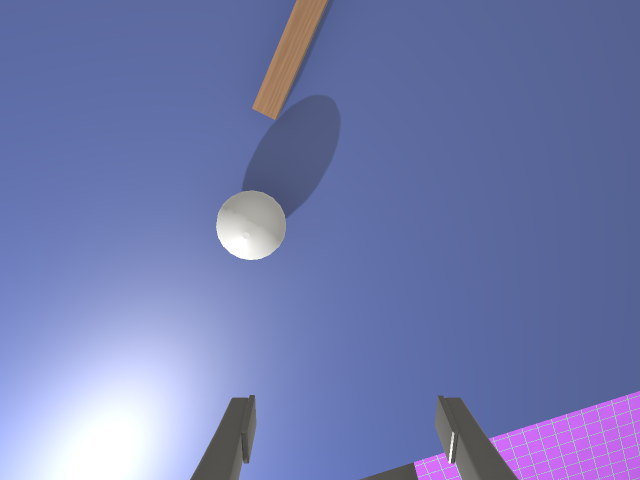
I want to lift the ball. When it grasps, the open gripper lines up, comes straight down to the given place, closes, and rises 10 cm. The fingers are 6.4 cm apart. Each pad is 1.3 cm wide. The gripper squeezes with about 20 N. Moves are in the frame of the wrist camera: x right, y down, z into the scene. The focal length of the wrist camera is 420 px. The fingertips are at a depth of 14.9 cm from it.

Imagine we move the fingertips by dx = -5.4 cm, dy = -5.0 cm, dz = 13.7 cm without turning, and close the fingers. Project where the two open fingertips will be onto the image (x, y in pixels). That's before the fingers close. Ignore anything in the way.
(208, 254) and (302, 255)

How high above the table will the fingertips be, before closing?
2.6 cm

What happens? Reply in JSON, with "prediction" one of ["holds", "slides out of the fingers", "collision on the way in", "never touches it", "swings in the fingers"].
{"prediction": "slides out of the fingers"}

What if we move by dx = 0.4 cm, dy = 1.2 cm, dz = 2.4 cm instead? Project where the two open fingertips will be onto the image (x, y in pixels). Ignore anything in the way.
(275, 414) and (430, 414)

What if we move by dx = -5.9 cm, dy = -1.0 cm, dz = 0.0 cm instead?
(91, 380) and (271, 380)

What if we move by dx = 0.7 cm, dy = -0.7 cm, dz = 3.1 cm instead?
(283, 364) and (433, 364)

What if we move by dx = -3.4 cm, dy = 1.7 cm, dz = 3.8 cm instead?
(192, 413) and (335, 414)
